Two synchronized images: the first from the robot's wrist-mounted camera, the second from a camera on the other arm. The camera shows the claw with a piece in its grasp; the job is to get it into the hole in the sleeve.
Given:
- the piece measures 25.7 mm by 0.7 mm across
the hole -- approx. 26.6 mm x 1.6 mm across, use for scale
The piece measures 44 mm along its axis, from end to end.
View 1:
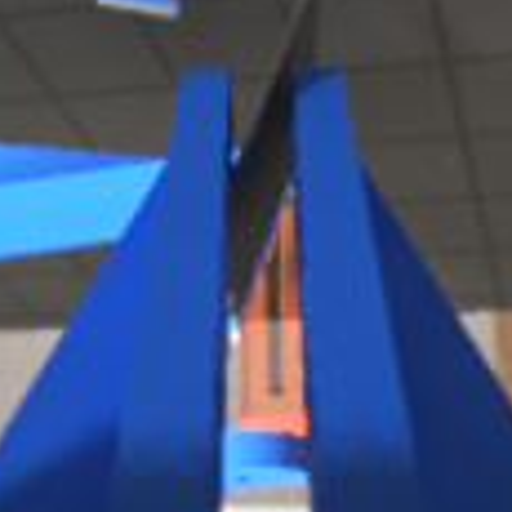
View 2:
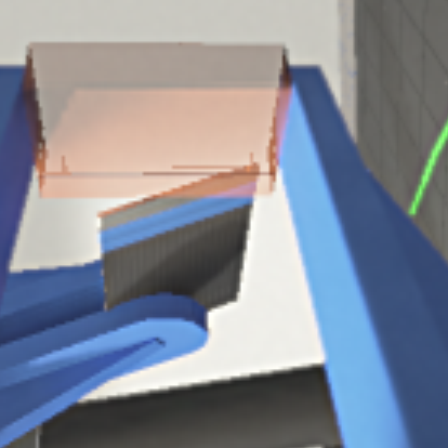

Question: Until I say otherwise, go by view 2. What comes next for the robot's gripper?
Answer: Twist the piece 20° counterclockwise, as seen from its tail end. Shift the piece 3.4 mm left. Then push it straight in.

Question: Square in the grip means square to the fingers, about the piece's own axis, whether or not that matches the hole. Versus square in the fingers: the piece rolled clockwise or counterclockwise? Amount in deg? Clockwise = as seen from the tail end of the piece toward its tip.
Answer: Clockwise, 20°
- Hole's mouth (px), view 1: (274, 277)
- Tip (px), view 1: (272, 241)
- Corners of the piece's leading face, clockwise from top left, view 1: (303, 151), (308, 153), (239, 340), (233, 338)
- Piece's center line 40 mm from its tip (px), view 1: (274, 93)
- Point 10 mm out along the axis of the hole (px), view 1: (274, 251)
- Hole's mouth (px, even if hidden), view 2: (158, 174)
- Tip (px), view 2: (180, 188)
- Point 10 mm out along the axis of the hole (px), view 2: (157, 212)
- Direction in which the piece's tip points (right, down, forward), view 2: [0.05, -0.70, -0.71]
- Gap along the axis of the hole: 3.5 mm
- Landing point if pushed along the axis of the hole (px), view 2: (181, 175)
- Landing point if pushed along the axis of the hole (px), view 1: (272, 251)

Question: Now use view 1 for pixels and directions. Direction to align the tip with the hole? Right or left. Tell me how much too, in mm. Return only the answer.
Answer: Right, 0.3 mm
